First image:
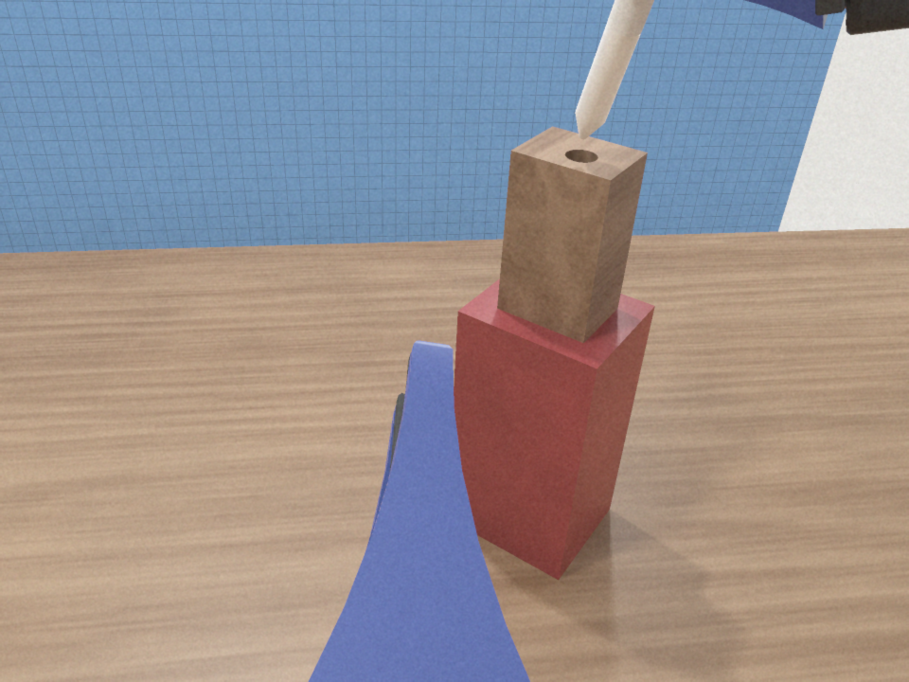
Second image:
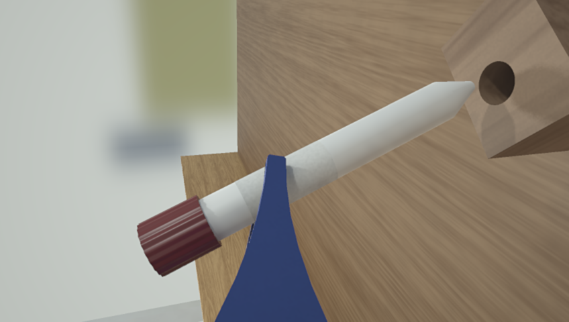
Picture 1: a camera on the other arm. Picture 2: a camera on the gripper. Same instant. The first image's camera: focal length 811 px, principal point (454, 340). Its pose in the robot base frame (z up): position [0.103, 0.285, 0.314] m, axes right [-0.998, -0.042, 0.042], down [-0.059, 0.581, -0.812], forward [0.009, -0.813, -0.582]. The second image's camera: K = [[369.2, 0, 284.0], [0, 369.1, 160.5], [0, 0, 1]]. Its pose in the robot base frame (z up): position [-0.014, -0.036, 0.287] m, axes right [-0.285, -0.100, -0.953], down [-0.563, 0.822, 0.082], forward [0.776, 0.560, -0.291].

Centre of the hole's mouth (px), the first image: (581, 156)
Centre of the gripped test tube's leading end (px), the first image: (582, 136)
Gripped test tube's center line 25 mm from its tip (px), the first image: (603, 81)
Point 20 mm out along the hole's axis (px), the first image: (589, 102)
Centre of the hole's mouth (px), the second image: (495, 83)
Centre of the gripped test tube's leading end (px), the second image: (471, 85)
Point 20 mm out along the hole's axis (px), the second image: (437, 84)
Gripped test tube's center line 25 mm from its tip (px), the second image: (397, 123)
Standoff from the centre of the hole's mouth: 7.7 mm
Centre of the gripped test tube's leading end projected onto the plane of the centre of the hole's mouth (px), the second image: (492, 85)
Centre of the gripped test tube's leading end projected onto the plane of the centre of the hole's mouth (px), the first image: (579, 156)

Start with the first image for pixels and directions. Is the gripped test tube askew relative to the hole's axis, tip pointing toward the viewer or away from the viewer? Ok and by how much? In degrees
20° away

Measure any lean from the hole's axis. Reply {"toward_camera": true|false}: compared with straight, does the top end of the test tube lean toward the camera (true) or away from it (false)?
{"toward_camera": true}

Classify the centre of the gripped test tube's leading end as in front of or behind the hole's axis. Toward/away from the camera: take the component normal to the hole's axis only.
In front

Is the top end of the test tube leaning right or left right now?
Right

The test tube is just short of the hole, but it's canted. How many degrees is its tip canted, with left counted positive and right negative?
+10°

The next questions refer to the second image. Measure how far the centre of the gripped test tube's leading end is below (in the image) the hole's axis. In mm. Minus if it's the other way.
+0.5
